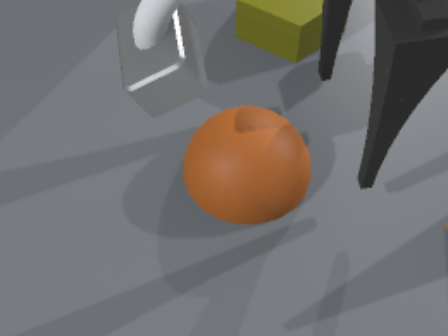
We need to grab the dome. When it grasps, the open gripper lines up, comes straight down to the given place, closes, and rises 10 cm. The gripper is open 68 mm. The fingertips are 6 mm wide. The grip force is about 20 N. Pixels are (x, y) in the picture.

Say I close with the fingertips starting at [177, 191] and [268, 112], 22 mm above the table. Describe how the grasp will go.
A finger hits the dome on the way in.
